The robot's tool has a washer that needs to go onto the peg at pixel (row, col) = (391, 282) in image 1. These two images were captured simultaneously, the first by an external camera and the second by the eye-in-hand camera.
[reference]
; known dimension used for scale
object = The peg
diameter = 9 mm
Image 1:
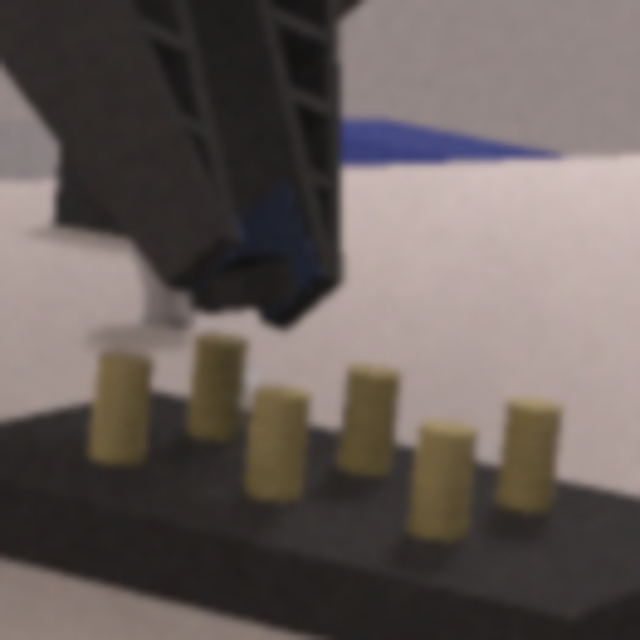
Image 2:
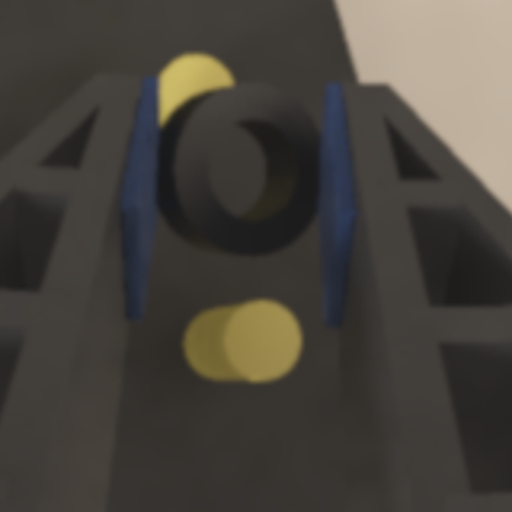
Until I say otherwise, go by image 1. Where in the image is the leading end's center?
(242, 302)
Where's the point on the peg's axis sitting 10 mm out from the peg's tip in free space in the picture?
(289, 329)
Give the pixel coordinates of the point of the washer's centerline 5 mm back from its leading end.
(238, 271)
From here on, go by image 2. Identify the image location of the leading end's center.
(224, 170)
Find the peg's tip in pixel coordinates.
(198, 92)
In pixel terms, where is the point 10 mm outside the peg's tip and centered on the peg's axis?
(224, 68)
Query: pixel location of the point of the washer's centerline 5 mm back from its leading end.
(248, 169)
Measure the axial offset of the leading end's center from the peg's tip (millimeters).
12 mm
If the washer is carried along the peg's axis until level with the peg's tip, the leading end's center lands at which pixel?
(192, 190)
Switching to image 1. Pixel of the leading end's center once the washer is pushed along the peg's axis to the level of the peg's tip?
(235, 375)
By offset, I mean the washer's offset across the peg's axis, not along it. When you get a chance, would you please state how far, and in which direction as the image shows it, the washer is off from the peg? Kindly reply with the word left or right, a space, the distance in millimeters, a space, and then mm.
left 8 mm
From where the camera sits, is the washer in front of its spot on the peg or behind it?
behind
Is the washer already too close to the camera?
No
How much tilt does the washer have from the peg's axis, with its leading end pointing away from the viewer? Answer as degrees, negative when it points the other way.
1
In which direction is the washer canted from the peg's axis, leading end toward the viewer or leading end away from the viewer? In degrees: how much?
away, 1°
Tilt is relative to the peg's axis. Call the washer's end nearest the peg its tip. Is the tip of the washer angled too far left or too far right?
Too far right
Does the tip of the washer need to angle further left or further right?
Further left
